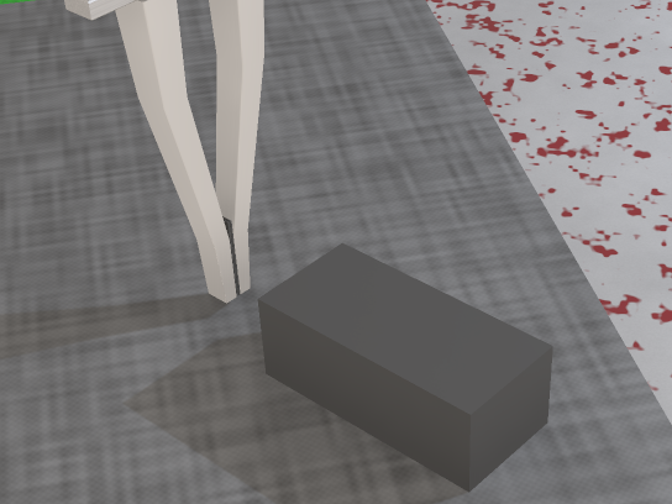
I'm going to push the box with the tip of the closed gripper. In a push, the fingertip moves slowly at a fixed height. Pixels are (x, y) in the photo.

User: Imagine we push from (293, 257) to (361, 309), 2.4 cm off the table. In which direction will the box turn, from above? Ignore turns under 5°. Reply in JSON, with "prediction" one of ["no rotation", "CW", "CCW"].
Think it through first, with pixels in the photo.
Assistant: In the photo, it goes mostly right.
The center of mass is at (402, 360). Projected to the push's height, it's at (401, 342).
The push's line passes through the center of mass.
Pushing right, through the center of mass, slides it with almost no turn.
Answer: {"prediction": "no rotation"}
